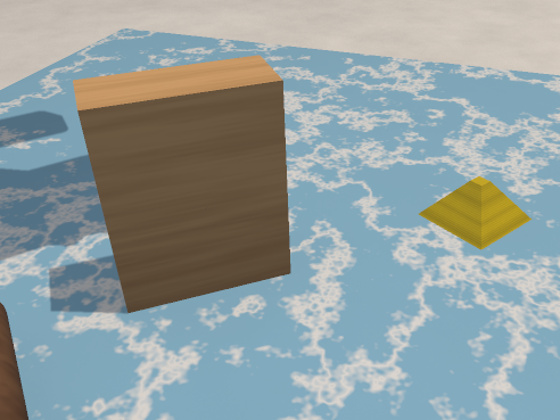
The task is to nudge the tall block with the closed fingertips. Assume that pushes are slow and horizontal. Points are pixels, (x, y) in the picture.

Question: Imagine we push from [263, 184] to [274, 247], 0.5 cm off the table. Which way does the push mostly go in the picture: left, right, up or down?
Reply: down

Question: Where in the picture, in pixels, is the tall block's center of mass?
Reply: [192, 186]

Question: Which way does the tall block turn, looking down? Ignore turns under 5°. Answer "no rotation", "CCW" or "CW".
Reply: CW
